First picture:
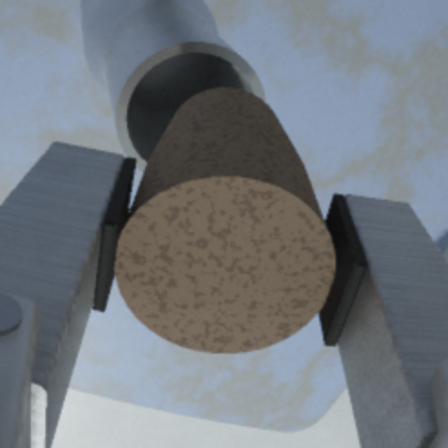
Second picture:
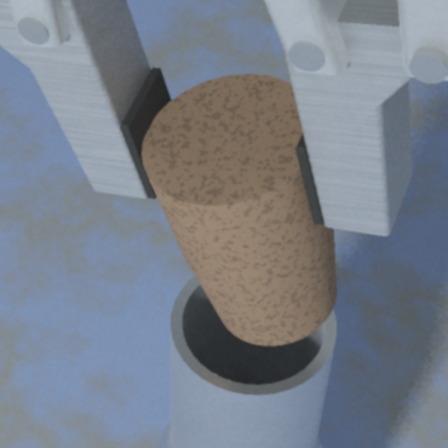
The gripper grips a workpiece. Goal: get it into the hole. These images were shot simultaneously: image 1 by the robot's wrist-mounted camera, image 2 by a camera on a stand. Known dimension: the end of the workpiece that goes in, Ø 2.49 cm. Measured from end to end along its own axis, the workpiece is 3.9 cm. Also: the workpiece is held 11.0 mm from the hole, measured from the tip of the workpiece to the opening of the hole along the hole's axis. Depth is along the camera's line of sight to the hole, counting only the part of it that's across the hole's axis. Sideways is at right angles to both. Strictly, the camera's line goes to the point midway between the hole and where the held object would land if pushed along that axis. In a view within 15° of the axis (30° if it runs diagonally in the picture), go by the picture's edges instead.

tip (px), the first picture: (225, 142)
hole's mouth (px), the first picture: (192, 116)
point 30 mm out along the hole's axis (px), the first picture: (233, 187)
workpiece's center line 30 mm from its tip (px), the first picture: (225, 233)
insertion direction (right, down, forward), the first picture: [-0.23, -0.27, 0.93]
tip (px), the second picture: (276, 295)
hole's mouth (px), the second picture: (253, 323)
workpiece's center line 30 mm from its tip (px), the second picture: (241, 178)
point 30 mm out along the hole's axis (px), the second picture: (263, 217)
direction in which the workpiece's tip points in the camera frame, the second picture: [0.25, 0.63, 0.74]
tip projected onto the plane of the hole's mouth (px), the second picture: (272, 331)
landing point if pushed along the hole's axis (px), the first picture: (211, 120)
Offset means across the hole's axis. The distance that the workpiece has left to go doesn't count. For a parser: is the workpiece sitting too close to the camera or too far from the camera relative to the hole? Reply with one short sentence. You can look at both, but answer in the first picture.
It is too far from the camera.
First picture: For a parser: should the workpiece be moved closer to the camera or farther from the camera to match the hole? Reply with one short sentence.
It should be moved closer to the camera.
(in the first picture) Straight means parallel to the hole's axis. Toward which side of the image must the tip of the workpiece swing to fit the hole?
Left
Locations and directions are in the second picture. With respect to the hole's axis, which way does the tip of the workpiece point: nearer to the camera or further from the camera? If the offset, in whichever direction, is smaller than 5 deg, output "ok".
ok
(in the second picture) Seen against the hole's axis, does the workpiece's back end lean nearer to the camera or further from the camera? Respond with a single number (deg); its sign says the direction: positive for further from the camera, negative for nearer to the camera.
0.4
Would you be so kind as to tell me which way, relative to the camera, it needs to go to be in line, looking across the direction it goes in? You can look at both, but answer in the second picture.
Away from the camera
